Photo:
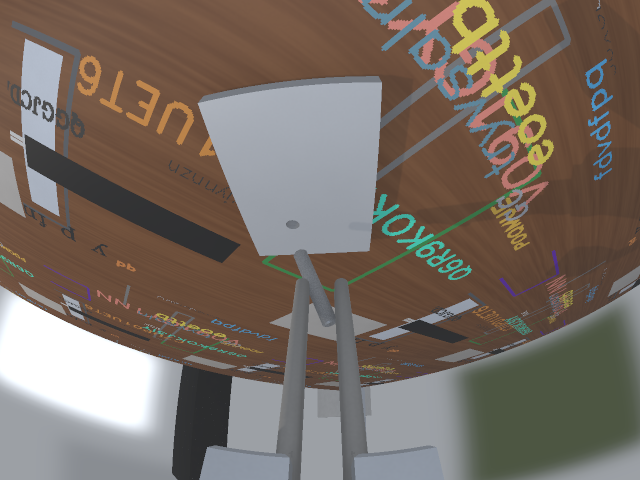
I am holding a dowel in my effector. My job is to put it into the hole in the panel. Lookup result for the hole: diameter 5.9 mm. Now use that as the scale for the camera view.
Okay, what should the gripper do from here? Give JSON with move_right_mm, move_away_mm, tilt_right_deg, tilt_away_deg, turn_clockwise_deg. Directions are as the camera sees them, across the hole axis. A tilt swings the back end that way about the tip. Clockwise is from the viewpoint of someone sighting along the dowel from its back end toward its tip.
{"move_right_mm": -3.6, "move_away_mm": 2.8, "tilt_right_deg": -22, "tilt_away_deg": 2, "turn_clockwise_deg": 0}
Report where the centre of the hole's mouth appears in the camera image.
[292, 224]
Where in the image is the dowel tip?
[299, 252]
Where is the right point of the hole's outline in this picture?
[299, 225]
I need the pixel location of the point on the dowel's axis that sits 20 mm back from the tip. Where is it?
[318, 297]
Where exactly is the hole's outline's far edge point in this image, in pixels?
[292, 229]
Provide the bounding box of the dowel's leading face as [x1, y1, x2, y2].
[294, 249, 304, 256]
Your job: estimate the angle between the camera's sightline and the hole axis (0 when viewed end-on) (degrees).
50
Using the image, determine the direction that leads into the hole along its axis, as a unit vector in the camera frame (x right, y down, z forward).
[0.00, -0.80, 0.60]
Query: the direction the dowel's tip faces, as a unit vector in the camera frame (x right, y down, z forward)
[-0.37, -0.75, 0.55]
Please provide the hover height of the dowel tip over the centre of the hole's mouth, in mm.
16.2
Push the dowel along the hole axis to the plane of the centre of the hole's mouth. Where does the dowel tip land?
[301, 221]
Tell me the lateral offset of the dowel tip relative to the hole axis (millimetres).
4.6
